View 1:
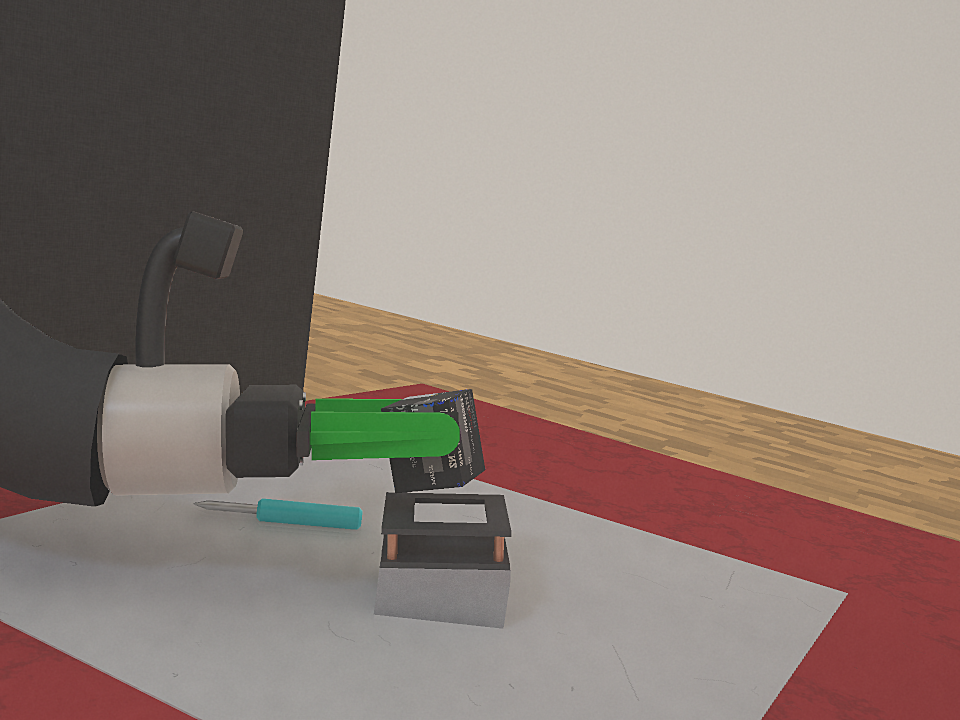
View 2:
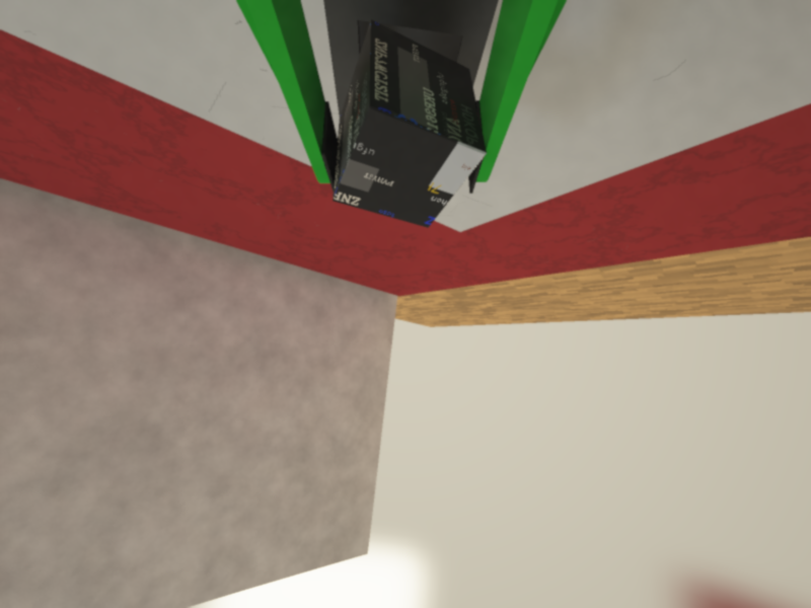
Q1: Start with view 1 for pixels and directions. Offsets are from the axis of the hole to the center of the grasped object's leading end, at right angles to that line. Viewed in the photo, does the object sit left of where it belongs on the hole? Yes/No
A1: Yes
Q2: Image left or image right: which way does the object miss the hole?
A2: Image left
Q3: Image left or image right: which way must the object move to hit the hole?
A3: Image right
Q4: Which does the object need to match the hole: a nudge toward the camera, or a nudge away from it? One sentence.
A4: It needs a nudge away from the camera.
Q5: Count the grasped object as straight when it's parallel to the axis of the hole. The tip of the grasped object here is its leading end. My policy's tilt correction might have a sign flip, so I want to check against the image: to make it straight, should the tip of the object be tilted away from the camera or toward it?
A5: The tip should be tilted away from the camera.
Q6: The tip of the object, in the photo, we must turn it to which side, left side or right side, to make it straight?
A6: left
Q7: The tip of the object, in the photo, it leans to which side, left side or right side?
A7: right
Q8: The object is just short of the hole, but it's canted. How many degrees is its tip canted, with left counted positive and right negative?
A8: -11°
